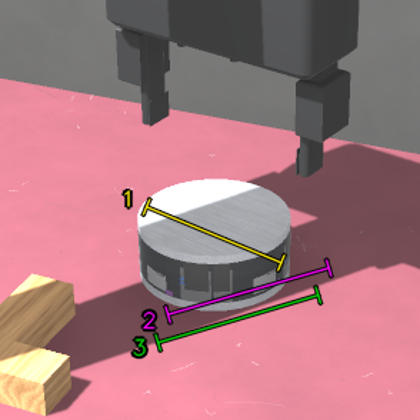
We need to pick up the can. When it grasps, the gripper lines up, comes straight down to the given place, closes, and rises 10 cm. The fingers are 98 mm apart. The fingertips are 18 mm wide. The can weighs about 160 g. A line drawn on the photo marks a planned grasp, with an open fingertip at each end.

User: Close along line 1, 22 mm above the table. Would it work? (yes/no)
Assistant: yes
